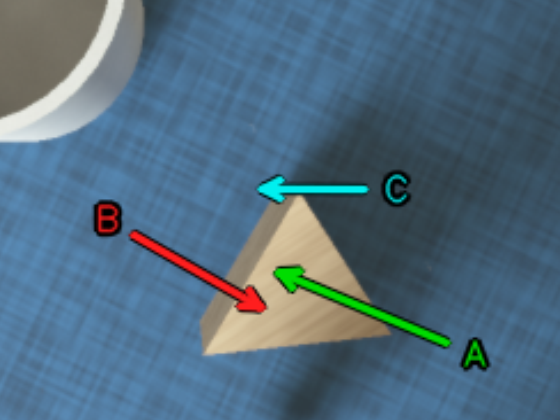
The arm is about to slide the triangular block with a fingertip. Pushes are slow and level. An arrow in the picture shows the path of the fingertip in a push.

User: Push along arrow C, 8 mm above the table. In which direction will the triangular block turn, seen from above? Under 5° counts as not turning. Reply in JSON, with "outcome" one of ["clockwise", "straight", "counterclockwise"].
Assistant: {"outcome": "counterclockwise"}
